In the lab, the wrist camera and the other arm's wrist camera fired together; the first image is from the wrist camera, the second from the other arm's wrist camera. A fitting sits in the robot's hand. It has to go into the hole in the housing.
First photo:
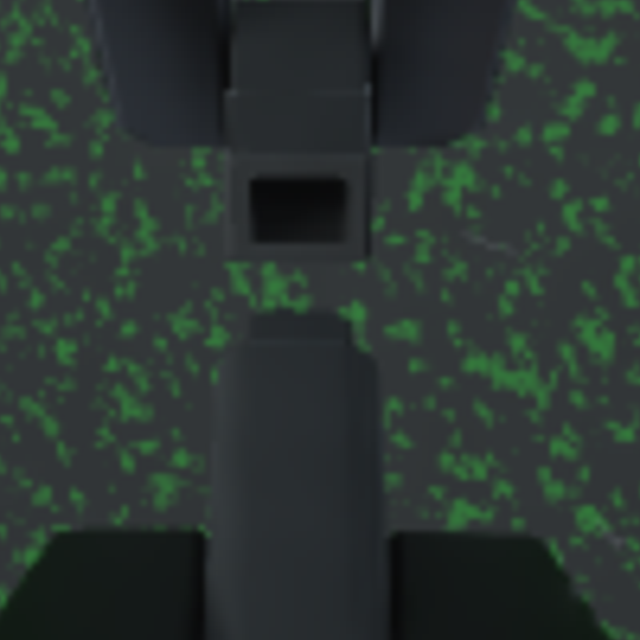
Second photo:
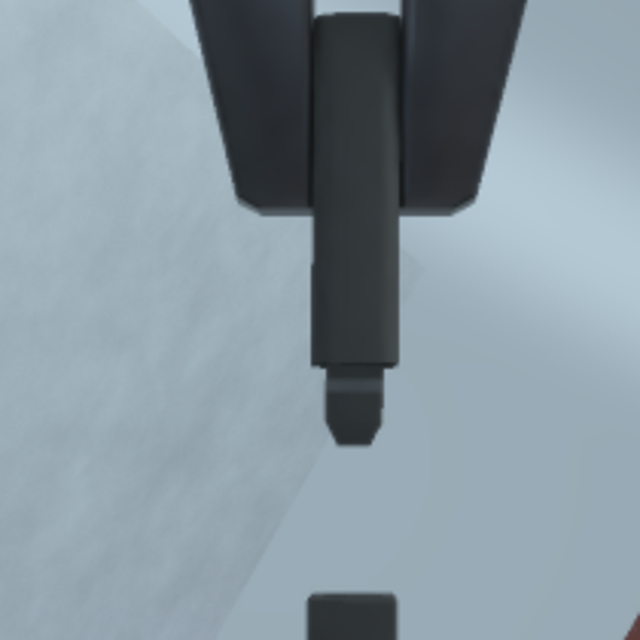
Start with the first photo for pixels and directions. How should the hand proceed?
It's lined up and straight, so guide it straight in.
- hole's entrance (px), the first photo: (298, 210)
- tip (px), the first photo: (298, 327)
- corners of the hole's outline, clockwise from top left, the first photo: (248, 176), (349, 177), (348, 244), (248, 243)
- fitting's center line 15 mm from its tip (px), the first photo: (297, 477)
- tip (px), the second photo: (353, 446)
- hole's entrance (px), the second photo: (352, 594)
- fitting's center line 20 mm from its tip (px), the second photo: (355, 235)
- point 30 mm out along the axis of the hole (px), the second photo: (355, 277)
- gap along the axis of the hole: 1.40 cm
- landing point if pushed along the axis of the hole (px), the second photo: (352, 594)
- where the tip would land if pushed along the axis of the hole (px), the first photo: (298, 210)
